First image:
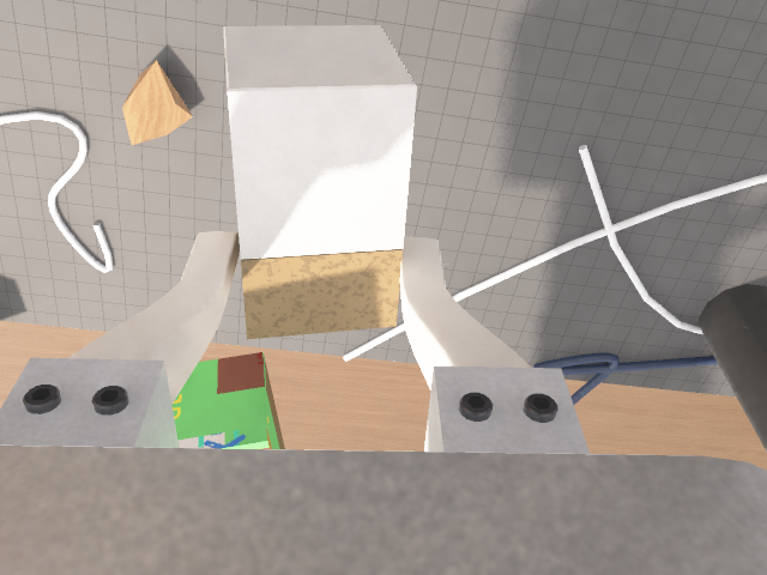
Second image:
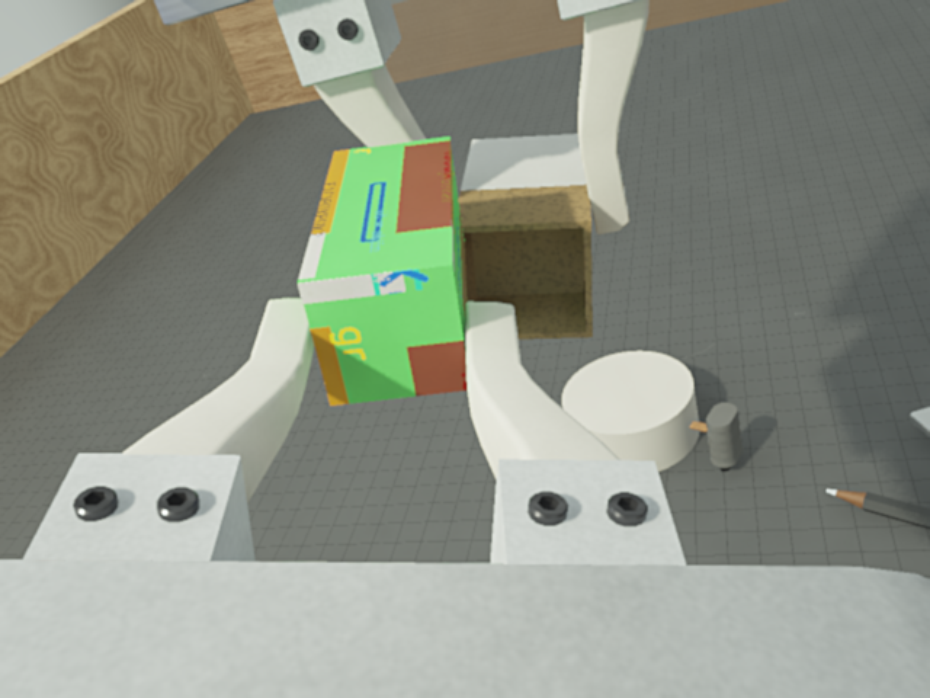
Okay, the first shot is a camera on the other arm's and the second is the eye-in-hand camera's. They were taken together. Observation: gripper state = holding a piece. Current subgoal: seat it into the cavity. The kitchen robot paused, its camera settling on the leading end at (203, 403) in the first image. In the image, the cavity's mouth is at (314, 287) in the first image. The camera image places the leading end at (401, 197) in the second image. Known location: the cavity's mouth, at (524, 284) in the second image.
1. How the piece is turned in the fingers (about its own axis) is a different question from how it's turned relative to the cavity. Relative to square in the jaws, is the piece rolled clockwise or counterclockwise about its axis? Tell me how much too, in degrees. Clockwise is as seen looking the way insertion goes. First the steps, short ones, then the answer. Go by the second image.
Across its leading end, its midline runs from (345, 204) to (457, 190)
Square in the fingers, that would run from (344, 196) to (457, 199)
So it's rolled about 9° counterclockwise
Final answer: Counterclockwise, 9°
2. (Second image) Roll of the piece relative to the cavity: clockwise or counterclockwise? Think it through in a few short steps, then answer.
Across its leading end, its midline runs from (345, 204) to (457, 190)
Matched to the cavity, that would run from (345, 203) to (457, 192)
So it's rolled about 2° counterclockwise
Final answer: Counterclockwise
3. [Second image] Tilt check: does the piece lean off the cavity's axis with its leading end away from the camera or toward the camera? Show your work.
Leading end at (401, 197)
50 mm back along its center line: (388, 334)
If it were straight, that would be at (351, 338)
The difference has a component of 9.6 px toward the camera
At about 5.37 px/mm, that's 9.6 / 5.37 = 1.8 mm
Its back end leans asin(1.8 / 50) = 2° that way, so its leading end points away from the camera
Final answer: Away
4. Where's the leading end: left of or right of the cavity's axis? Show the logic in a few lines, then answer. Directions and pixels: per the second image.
Leading end at (401, 197), cavity at (524, 284)
Gap along the axis ≈ 5.8 mm
Pushed straight in, it lands at (405, 185)
Its miss has a component of 135.7 px left
Scale that way ≈ 4.75 px/mm
Offset = 135.7 / 4.75 = 28.6 mm
Final answer: Left
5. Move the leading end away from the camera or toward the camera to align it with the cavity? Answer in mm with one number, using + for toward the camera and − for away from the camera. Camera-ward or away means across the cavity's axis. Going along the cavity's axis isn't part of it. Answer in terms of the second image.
-17.3
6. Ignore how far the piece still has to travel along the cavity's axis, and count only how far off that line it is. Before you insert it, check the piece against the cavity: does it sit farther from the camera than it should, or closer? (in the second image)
Closer
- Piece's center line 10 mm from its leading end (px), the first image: (214, 439)
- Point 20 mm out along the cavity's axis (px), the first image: (314, 357)
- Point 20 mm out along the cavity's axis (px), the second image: (521, 335)
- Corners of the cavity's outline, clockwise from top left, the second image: (459, 232), (584, 227), (586, 332), (470, 335)
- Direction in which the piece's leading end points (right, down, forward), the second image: [-0.02, -0.56, 0.83]
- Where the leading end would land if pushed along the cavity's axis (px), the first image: (200, 380)
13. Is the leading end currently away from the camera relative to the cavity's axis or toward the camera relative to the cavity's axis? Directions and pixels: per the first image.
Toward
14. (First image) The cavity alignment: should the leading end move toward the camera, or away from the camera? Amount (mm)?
Away, 24.7 mm
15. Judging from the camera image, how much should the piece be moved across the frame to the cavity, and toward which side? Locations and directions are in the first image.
22.5 mm toward the right
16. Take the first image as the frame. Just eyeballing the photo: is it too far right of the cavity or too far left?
It's too far left.
